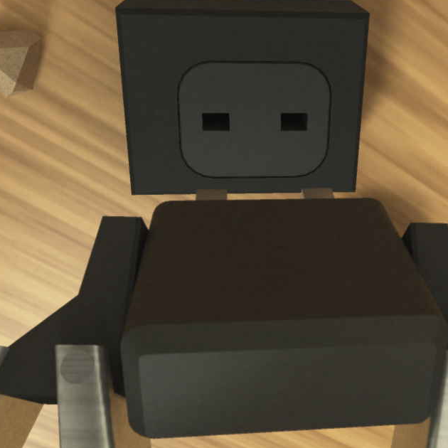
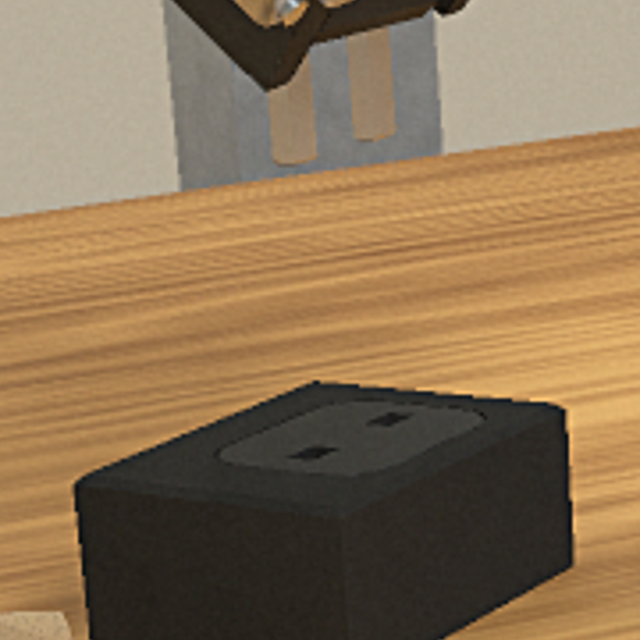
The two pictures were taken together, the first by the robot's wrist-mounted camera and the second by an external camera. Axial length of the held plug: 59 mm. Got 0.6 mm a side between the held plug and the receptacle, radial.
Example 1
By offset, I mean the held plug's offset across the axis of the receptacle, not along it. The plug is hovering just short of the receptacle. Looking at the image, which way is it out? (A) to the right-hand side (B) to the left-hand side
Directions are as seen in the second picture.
A
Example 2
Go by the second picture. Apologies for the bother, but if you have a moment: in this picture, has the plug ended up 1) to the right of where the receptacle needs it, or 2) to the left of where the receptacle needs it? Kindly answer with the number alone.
1
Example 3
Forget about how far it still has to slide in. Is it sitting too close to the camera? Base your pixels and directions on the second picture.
Yes
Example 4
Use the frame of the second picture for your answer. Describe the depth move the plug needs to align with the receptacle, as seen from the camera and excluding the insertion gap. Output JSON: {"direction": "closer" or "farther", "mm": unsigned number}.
{"direction": "farther", "mm": 0.9}
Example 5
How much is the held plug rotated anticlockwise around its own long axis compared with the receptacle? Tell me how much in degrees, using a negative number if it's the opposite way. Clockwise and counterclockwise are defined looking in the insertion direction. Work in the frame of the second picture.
0
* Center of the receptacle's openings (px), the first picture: (255, 122)
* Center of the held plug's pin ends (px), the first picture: (264, 196)
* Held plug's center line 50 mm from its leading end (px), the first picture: (284, 347)
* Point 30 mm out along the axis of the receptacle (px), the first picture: (260, 160)
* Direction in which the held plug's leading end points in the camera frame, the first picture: [-0.11, -0.41, 0.90]
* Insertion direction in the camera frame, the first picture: [-0.11, -0.41, 0.90]
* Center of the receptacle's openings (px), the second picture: (351, 436)
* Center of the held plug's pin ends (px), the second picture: (336, 149)
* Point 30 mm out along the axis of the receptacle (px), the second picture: (337, 256)
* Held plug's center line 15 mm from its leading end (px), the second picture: (328, 55)
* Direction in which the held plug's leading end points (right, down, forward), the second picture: [0.08, 0.94, 0.32]
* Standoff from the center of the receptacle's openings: 47.3 mm
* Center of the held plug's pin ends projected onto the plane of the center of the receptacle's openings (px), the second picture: (358, 436)
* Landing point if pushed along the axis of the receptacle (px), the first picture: (254, 126)
